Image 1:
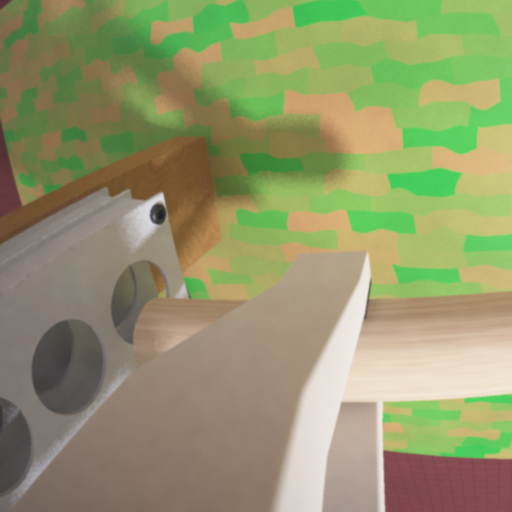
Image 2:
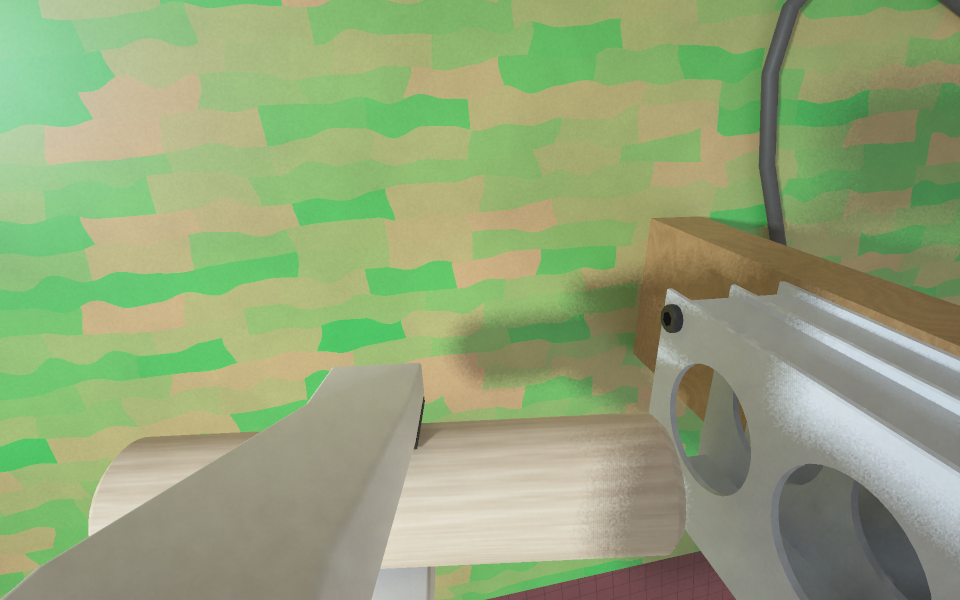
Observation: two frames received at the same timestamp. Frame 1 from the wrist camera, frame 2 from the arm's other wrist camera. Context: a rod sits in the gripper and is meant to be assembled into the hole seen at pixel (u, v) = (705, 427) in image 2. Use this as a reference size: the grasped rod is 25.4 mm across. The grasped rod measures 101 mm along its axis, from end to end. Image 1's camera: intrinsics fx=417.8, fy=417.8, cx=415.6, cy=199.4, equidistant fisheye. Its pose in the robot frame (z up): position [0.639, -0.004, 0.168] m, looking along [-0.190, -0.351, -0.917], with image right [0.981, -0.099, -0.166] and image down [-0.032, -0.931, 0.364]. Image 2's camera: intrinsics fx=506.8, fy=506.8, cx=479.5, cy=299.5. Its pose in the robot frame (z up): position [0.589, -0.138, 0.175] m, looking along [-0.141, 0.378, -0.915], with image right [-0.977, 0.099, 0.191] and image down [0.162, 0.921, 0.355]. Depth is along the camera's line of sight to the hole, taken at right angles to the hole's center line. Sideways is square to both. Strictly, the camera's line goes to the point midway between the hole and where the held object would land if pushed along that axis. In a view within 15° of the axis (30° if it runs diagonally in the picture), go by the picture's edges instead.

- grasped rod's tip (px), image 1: [155, 341]
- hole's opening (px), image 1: [142, 303]
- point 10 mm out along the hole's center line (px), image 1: [163, 309]
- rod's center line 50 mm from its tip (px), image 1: [322, 350]
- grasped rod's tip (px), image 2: [663, 479]
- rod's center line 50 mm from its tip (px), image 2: [400, 492]
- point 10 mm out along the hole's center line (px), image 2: [663, 432]
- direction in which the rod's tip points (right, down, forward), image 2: [1.00, -0.05, -0.01]
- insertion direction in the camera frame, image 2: [0.98, -0.06, 0.18]
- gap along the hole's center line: 17.9 mm
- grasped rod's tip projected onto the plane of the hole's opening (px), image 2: [747, 468]
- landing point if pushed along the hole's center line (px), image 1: [116, 327]

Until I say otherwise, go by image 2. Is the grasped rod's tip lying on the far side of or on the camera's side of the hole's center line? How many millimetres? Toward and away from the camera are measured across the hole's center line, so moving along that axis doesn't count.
camera's side, 10.4 mm

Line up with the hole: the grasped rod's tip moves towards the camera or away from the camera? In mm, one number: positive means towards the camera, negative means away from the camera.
-10.4

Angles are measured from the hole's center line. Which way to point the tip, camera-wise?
Away from the camera.

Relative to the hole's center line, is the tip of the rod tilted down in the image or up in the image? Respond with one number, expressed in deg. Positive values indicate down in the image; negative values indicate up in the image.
4.2

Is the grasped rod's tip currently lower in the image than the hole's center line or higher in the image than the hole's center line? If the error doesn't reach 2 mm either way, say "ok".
lower

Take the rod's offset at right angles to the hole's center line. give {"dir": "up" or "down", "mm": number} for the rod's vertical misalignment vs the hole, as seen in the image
{"dir": "down", "mm": 8.9}
